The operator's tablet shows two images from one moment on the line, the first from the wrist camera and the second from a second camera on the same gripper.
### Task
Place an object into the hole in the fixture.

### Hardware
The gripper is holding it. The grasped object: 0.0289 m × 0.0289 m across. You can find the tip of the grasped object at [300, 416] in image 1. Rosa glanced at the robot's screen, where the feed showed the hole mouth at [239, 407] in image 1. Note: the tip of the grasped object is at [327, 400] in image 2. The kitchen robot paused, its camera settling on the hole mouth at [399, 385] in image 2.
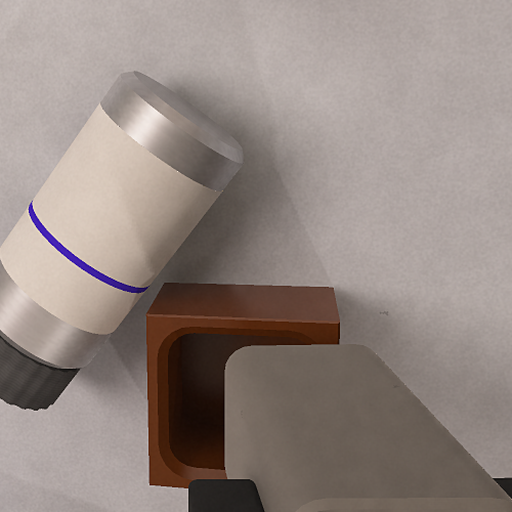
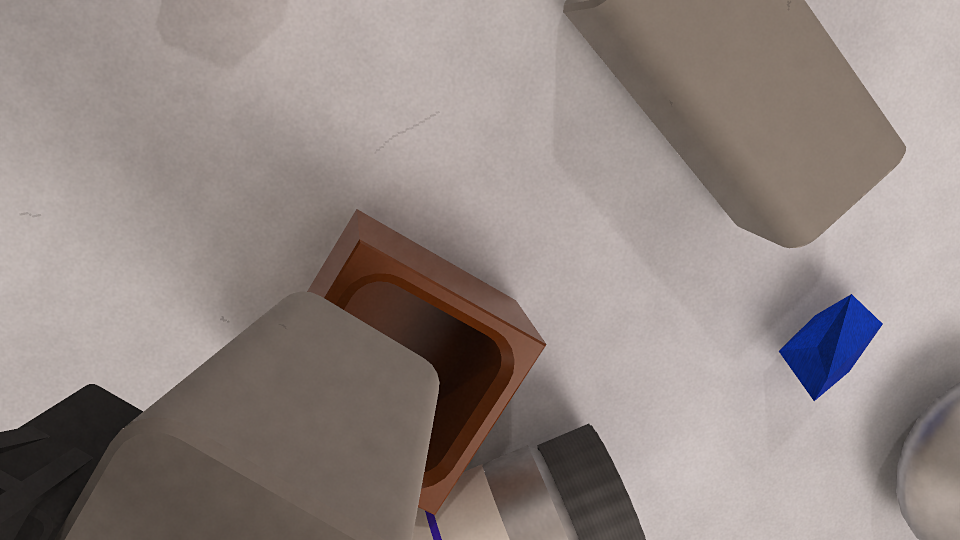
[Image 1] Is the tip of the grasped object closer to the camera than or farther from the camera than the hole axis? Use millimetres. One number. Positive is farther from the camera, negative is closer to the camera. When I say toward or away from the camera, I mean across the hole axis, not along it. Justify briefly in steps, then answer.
Image 1: leading end at [300, 416], hole at [239, 407]
Image 2: leading end at [327, 400], hole at [399, 385]
Let g be the gap along the axis, d the offset away from image 1's camera, and s the offset to the right in image 1
s ≈ 11.8 mm
In image 1 it looks -0.6 mm out along the axis: 0.38 g + 0.92 d - 0.08 s = -0.6
In image 2 it looks 0.2 mm out along the axis: 0.39 g - 0.68 d - 0.62 s = 0.2
Solving: g = 11.6 mm, d = -4.4 mm
Answer: -4.4
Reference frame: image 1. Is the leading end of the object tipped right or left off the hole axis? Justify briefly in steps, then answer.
Leading end at [300, 416]
30 mm back along its center line: [342, 492]
If it were straight, that would be at [303, 491]
The difference has a component of 39.1 px right
At about 6.74 px/mm, that's 39.1 / 6.74 = 5.8 mm
Its tail end leans asin(5.8 / 30) = 11° that way, so its leading end points left
Answer: Left
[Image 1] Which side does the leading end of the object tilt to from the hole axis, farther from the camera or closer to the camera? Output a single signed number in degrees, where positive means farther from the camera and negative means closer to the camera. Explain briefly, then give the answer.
Leading end at [300, 416]
30 mm back along its center line: [342, 492]
If it were straight, that would be at [303, 491]
The difference has a component of 2.1 px closer to the camera
At about 5.91 px/mm, that's 2.1 / 5.91 = 0.4 mm
Its tail end leans asin(0.4 / 30) = 1° that way, so its leading end points farther from the camera
Answer: 1
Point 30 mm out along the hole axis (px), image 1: [230, 474]
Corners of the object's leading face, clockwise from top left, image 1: [229, 349], [375, 347], [370, 481], [229, 482]
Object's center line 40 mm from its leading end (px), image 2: [260, 513]
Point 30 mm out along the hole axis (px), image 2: [413, 467]
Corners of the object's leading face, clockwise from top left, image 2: [296, 286], [443, 374], [357, 509], [213, 426]
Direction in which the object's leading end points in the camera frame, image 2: [0.00, -0.16, 0.99]
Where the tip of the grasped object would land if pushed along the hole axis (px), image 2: [328, 373]
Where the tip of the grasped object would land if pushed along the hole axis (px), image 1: [300, 393]
